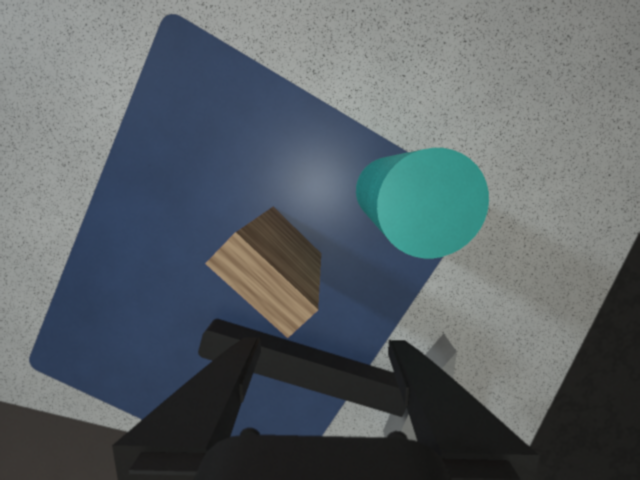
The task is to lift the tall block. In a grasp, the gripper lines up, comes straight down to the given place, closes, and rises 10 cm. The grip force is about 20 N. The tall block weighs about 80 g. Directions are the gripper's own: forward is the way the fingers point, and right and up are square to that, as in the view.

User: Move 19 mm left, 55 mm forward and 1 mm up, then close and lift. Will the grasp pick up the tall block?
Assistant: No

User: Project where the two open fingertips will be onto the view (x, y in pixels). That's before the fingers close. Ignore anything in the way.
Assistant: (248, 294) and (339, 295)

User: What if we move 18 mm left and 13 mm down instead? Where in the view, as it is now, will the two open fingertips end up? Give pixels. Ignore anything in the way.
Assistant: (223, 369) and (348, 371)

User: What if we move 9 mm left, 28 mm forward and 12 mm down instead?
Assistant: (255, 336) and (359, 338)
